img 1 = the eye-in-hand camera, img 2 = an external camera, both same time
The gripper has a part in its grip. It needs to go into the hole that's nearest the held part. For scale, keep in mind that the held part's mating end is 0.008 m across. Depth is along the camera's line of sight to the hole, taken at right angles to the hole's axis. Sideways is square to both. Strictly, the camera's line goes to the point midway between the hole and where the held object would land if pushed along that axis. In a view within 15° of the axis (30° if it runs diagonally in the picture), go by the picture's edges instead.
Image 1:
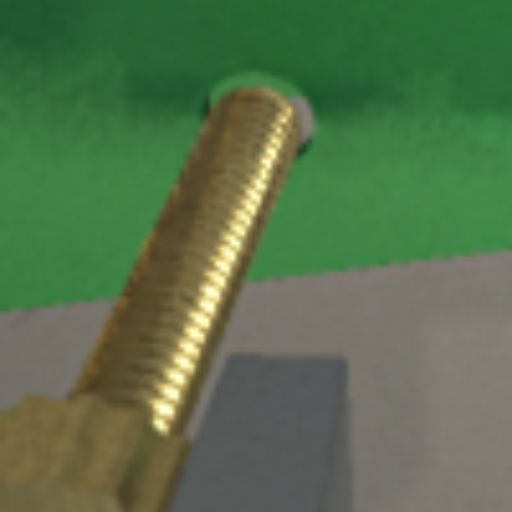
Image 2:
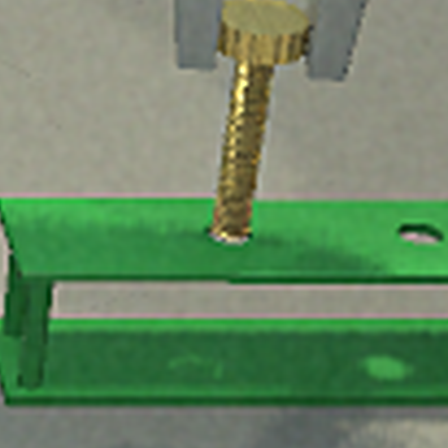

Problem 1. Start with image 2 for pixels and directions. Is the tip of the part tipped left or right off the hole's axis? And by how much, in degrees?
0.0°
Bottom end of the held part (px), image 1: [256, 125]
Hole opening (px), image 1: [257, 122]
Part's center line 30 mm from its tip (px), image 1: [138, 389]
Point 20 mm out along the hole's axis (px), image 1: [185, 284]
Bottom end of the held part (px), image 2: [229, 231]
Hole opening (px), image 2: [229, 232]
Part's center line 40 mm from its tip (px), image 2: [257, 51]
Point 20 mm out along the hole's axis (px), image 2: [242, 144]
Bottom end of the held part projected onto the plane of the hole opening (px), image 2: [229, 232]
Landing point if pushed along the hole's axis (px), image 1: [257, 124]
